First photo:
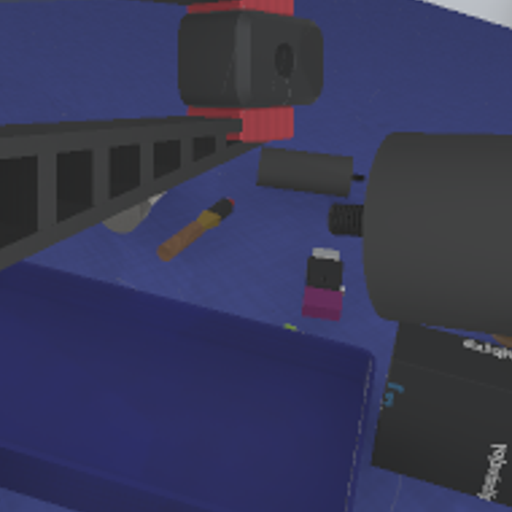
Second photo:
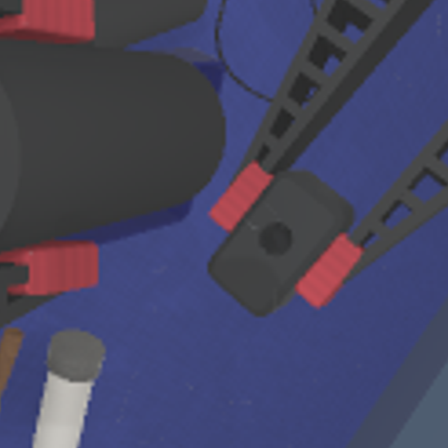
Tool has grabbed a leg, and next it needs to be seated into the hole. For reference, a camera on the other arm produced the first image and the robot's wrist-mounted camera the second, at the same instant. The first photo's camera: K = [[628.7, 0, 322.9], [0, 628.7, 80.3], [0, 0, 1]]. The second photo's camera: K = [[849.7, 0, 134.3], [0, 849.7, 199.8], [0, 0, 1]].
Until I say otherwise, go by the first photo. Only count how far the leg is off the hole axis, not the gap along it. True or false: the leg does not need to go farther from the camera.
False
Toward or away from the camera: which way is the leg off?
Toward the camera
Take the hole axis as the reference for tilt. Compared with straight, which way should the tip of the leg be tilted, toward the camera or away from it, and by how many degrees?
Away from the camera, 4°
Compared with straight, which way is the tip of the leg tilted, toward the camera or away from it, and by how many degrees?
Toward the camera, 4°
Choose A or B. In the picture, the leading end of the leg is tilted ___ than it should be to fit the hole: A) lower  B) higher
A
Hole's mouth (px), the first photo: (285, 60)
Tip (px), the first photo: (333, 218)
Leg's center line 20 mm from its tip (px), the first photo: (440, 226)
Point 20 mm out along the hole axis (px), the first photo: (374, 58)
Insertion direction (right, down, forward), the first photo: [-0.88, 0.00, 0.48]
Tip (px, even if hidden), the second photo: (175, 129)
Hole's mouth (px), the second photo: (275, 238)
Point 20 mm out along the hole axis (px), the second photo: (249, 246)
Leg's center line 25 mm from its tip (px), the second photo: (123, 134)
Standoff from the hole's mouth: 15.3 mm
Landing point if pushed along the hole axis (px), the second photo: (199, 131)
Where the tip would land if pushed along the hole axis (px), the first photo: (264, 210)
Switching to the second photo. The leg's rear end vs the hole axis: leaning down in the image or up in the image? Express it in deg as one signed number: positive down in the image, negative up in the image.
4
